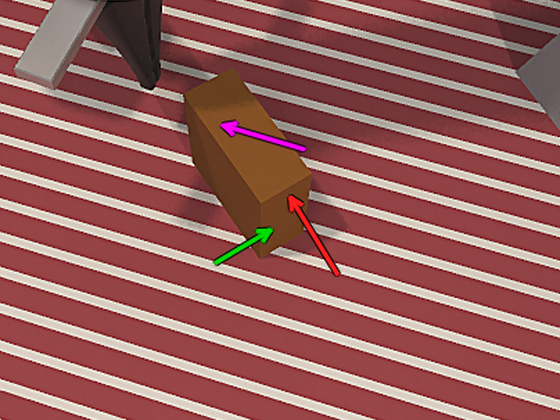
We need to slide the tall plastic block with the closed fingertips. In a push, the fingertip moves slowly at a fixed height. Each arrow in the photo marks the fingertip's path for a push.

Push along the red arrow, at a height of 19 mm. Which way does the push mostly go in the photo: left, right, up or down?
up

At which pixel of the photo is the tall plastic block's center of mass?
[246, 167]

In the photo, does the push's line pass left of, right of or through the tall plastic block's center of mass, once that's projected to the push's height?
Right of it

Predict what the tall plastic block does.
It slides, and turns counterclockwise by about 15° (seen from above).
